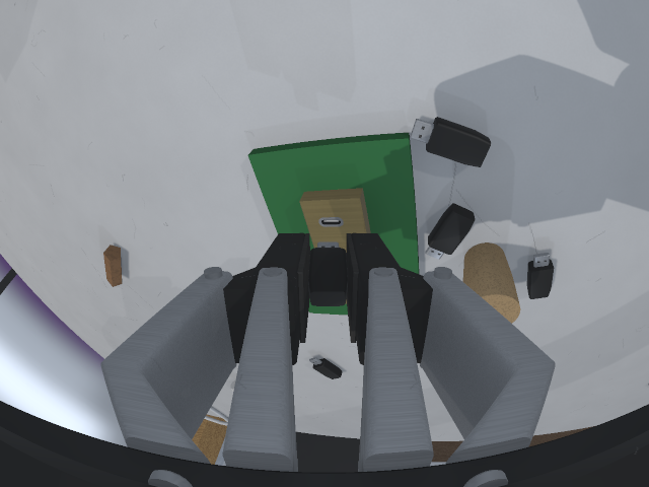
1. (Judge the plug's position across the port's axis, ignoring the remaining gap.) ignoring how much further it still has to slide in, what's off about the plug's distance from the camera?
it's too close
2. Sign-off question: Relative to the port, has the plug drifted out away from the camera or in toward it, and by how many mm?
In toward the camera, 2 mm
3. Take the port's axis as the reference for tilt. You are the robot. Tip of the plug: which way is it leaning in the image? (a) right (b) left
b
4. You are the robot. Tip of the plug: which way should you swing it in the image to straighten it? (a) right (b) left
a
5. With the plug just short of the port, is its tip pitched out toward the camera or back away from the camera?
Back away from the camera
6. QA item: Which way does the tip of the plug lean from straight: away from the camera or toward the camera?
The tip leans 8.6° away from the camera.
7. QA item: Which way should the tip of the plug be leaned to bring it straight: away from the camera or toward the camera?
The tip should be leaned 8.6° toward the camera.
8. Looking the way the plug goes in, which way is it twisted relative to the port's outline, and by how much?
Clockwise, 12.0°
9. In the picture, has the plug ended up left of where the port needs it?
No
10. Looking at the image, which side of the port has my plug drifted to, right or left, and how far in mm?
Right, 2 mm
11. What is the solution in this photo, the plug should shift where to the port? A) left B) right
A
